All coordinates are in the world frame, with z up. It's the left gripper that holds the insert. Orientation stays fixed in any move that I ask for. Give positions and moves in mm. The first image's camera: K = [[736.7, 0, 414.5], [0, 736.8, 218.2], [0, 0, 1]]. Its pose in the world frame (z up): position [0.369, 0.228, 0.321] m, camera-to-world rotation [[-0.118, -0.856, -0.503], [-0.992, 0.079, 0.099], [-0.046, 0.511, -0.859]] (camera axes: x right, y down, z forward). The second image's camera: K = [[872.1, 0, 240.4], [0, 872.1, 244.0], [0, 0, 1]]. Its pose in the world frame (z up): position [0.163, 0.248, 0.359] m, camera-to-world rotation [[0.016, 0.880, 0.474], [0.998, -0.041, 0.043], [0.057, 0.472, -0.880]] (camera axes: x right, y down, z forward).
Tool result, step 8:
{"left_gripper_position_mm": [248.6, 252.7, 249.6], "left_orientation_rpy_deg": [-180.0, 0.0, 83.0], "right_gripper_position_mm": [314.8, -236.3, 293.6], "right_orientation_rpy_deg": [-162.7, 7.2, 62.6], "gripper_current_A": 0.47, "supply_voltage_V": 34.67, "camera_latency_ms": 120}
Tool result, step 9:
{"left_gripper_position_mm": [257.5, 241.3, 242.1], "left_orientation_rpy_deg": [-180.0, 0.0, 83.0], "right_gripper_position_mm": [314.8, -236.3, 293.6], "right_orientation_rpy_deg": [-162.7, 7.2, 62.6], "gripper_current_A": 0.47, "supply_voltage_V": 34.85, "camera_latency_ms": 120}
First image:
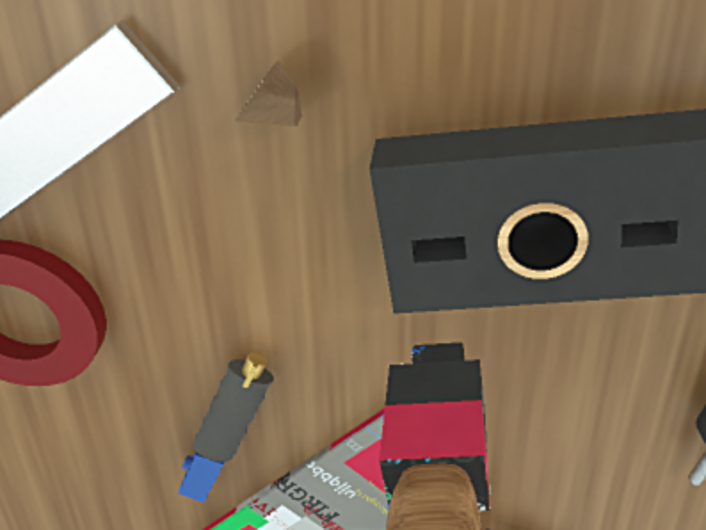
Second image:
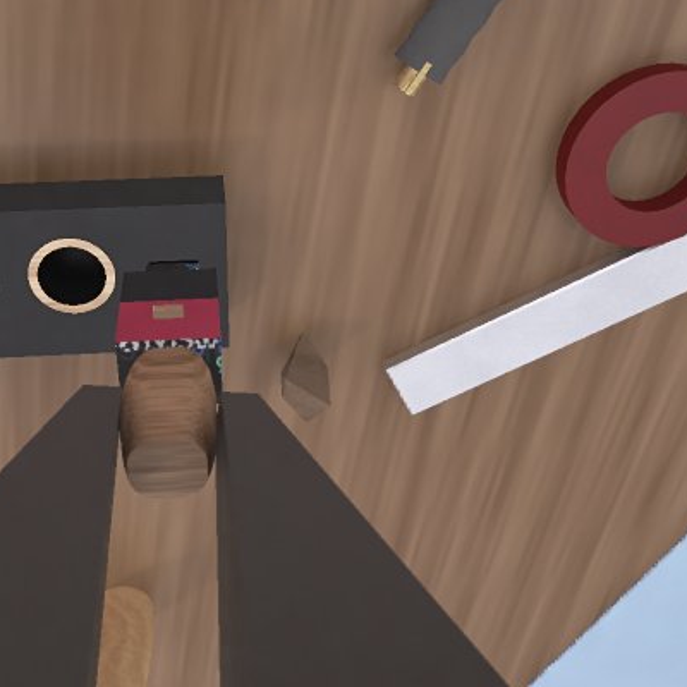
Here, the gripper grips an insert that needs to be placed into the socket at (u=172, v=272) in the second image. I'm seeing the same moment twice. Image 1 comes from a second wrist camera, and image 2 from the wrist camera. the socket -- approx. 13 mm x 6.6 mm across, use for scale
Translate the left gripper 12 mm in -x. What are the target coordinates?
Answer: [245.5, 241.3, 242.1]
